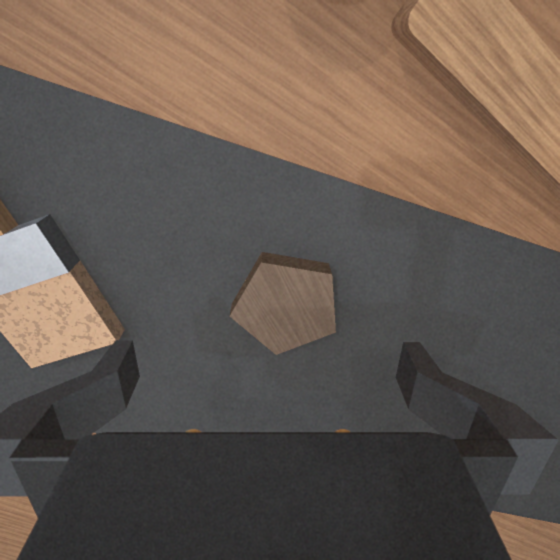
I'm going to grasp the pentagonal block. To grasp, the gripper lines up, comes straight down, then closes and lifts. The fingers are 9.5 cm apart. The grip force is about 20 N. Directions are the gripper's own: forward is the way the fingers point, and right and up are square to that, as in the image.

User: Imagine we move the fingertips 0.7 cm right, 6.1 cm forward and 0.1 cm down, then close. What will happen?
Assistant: It's held firmly, and lifts cleanly.
